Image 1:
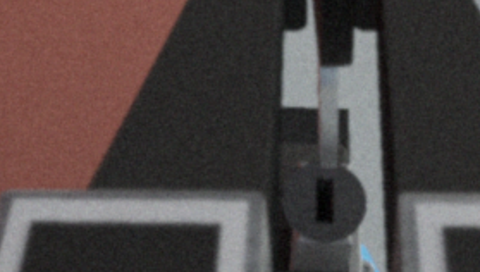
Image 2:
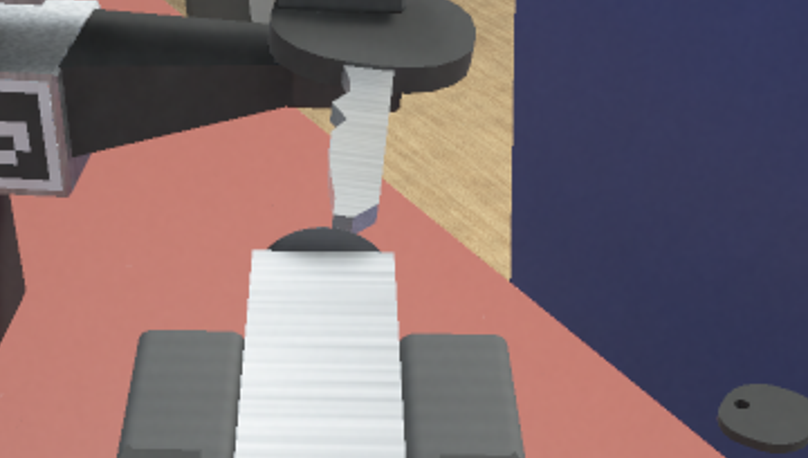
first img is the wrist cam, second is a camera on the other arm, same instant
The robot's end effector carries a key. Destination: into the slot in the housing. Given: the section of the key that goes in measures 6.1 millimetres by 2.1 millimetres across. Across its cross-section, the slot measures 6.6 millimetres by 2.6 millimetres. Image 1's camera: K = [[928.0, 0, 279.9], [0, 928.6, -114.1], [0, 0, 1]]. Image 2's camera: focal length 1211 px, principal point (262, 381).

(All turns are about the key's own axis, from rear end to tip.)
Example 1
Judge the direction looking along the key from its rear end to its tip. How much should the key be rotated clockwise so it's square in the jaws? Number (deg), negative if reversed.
5.1

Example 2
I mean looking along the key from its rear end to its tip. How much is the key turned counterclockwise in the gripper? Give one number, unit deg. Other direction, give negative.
5.1
